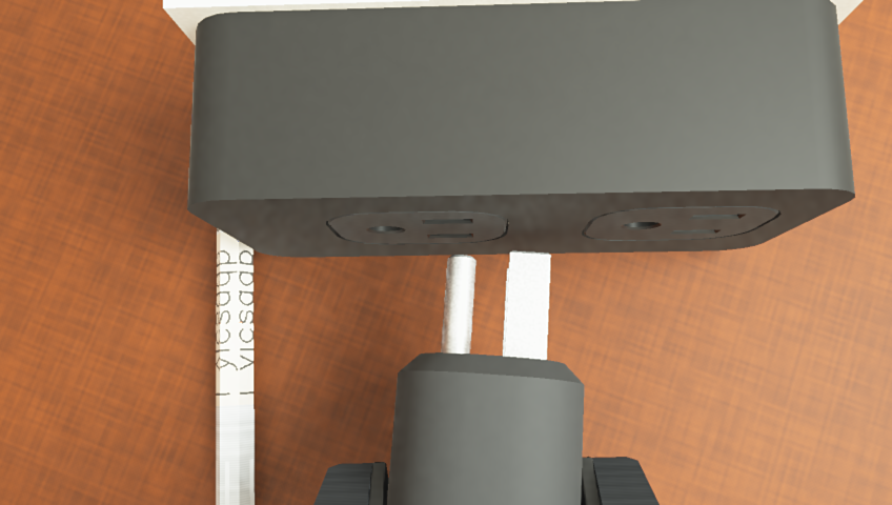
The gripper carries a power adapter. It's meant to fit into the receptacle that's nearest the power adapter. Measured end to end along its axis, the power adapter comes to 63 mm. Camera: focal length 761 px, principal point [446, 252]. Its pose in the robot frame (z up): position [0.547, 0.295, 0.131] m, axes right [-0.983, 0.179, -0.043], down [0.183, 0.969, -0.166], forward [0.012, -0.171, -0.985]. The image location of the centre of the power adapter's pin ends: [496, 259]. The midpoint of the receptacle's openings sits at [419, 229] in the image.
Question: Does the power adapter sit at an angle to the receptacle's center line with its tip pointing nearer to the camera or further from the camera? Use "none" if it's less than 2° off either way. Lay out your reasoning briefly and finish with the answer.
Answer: If it were straight, the power adapter would be seen about 81° from end-on
It's seen about 77° from end-on
Its tail end leans 81 - 77 = 4° nearer to the camera, so its tip points further from the camera
Answer: further
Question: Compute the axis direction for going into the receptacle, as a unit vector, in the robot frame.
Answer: [-0.17, -0.99, 0.00]
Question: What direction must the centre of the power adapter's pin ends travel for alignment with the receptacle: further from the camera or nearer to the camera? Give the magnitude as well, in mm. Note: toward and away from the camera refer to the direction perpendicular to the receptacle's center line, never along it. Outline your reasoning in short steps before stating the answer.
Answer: Tip at [496, 259], receptacle at [419, 229]
Gap along the axis ≈ 6.0 mm
Pushed straight in, it lands at [496, 224]
Its miss has a component of 4.6 px nearer to the camera
Scale that way ≈ 1.16 px/mm
Offset = 4.6 / 1.16 = 4.0 mm
Answer: 4.0 mm further
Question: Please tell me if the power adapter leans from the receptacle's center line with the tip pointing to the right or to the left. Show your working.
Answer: Tip at [496, 259]
30 mm back along its center line: [486, 443]
If it were straight, that would be at [500, 443]
The difference has a component of 14.6 px to the left
At about 6.27 px/mm, that's 14.6 / 6.27 = 2.3 mm
Its tail end leans asin(2.3 / 30) = 4° that way, so its tip points to the right
Answer: right
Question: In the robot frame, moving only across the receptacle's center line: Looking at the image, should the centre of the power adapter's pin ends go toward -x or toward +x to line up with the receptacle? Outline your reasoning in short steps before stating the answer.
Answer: Move to the right ≈ -13.1 mm, along [-0.99, 0.17, -0.03]
Move further from the camera ≈ 4.0 mm, along [0.03, 0.00, -1.00]
x: -13.1 × -0.99 + 4.0 × 0.03 = 13.1 mm
Answer: +x
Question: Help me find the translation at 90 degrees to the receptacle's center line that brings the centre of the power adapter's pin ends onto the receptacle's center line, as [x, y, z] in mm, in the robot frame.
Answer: [13.0, -2.3, -3.6]
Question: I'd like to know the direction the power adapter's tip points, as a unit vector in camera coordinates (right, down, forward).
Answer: [0.07, -0.97, 0.22]
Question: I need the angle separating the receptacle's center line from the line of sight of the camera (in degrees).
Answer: 79
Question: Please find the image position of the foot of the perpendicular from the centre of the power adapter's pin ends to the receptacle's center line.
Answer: [419, 263]
